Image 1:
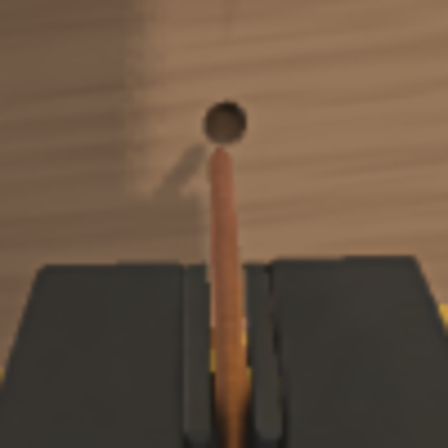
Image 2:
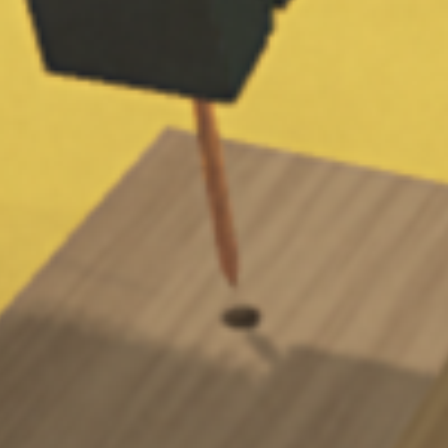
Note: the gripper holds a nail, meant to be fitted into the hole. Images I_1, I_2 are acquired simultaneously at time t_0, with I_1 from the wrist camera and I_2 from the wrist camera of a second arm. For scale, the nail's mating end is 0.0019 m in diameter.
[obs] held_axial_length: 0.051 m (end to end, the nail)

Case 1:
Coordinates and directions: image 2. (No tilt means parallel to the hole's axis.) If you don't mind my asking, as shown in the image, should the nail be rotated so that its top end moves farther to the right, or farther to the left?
Its top end should move 6° farther to the right.
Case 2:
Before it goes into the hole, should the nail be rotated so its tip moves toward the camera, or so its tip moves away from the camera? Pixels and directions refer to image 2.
It should be rotated so its tip moves toward the camera.
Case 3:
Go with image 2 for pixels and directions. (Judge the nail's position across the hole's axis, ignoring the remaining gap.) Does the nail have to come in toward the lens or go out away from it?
out
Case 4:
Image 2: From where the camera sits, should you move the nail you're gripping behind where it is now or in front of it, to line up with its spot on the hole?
Behind
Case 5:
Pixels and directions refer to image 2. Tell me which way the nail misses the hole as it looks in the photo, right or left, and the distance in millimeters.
Left, 0.7 millimeters
